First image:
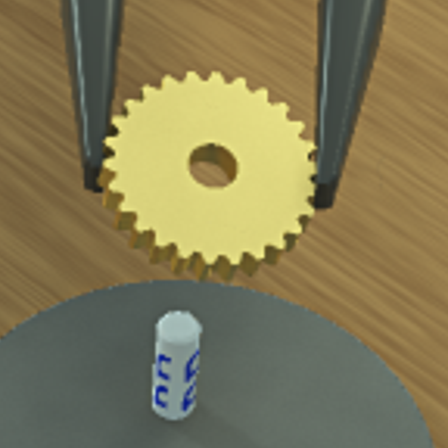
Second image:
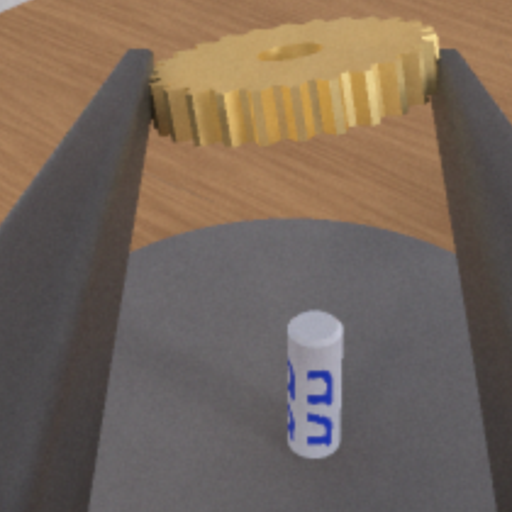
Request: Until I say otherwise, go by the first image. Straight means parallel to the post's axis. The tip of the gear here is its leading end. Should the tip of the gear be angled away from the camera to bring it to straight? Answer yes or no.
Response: no
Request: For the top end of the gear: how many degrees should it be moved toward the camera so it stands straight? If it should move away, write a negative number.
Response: -15°
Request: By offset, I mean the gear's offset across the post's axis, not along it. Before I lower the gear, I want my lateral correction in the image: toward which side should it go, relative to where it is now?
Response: The left.
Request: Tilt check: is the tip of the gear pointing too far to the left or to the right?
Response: left
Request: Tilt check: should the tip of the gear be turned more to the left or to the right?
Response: right
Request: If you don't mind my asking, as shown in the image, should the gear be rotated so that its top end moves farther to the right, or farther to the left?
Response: Its top end should move 9° farther to the left.
